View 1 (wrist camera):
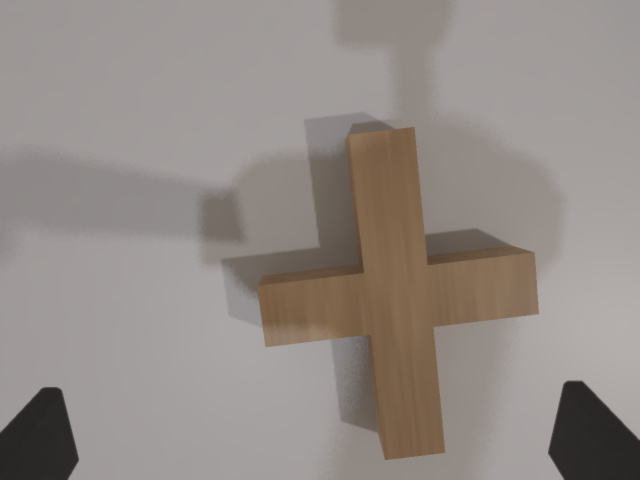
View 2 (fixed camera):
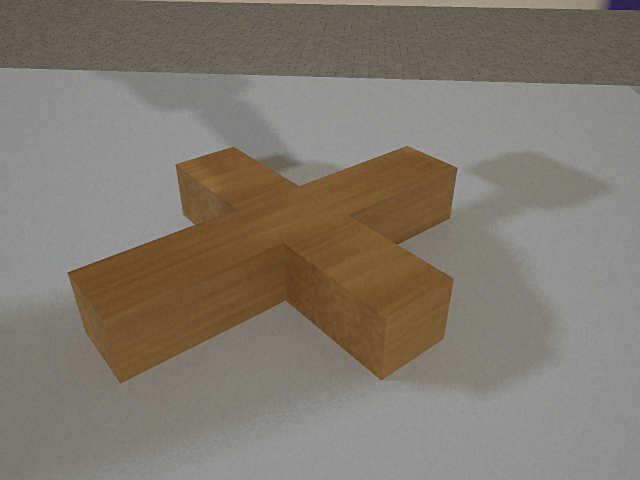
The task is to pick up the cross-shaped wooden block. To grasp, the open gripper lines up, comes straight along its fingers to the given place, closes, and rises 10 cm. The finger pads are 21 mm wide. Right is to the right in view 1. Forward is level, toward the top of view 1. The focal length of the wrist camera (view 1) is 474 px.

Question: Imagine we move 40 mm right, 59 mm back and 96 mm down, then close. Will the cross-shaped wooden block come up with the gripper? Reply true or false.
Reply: true

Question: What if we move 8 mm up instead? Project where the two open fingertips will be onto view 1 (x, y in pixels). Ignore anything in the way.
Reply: (49, 447) and (576, 439)
